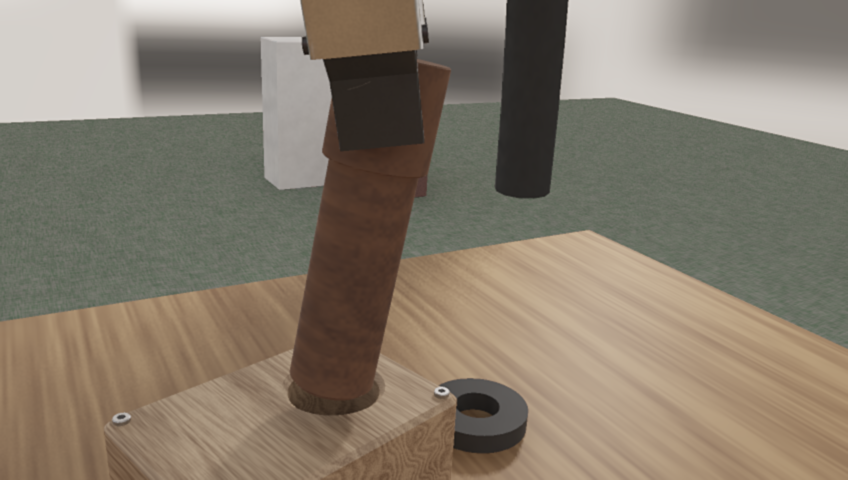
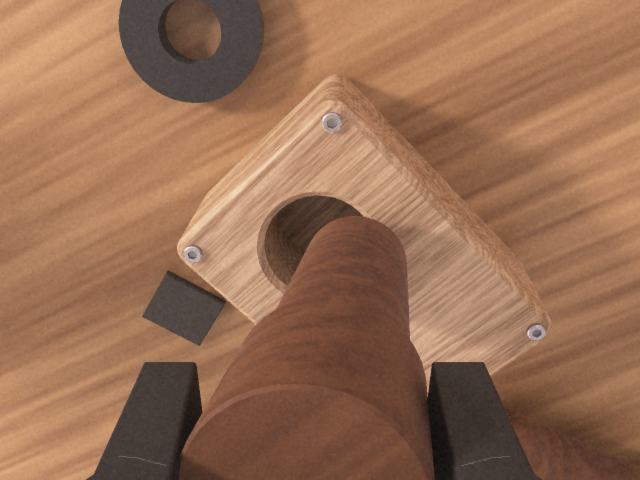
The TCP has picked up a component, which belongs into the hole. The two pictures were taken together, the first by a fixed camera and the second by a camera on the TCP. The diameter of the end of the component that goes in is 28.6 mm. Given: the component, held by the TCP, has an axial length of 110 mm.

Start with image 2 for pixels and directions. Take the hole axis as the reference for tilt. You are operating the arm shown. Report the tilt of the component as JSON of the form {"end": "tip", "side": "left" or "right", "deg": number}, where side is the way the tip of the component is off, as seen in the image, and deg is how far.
{"end": "tip", "side": "right", "deg": 4}
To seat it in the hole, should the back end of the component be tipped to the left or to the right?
right
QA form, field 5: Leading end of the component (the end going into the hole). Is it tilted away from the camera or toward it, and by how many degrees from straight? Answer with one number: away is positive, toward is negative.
10°
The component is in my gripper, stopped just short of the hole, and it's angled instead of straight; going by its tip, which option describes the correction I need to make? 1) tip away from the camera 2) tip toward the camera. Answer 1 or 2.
2
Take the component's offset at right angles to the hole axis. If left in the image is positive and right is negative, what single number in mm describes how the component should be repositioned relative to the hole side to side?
+10.9 mm
